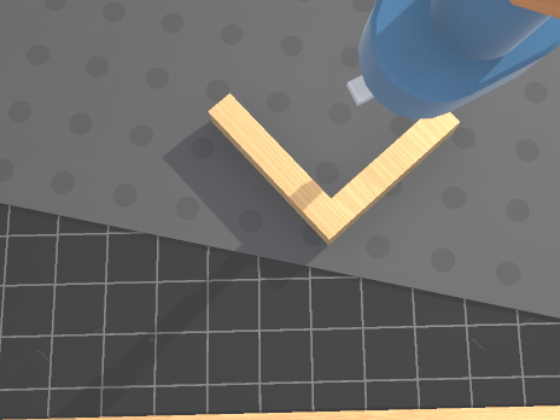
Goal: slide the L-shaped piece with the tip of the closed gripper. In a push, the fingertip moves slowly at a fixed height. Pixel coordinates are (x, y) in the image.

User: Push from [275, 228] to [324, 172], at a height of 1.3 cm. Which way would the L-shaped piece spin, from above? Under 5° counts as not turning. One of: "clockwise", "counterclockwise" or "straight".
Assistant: straight
